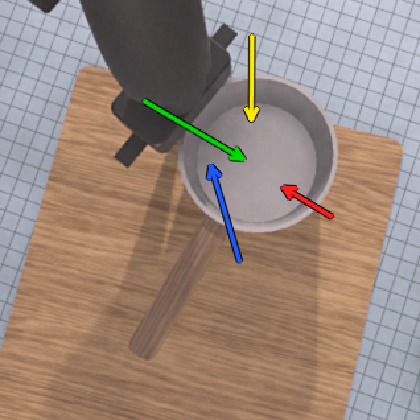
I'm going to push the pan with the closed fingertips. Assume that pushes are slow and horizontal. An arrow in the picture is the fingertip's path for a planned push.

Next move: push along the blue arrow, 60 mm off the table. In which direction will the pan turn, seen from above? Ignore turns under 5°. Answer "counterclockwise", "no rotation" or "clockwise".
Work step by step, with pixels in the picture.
The push goes from (239, 260) to (211, 166).
In the picture, it goes mostly up.
The center of mass is at (252, 166).
The push's line passes left of the center of mass.
Pushing up, left of the center of mass, turns it clockwise.
Answer: clockwise
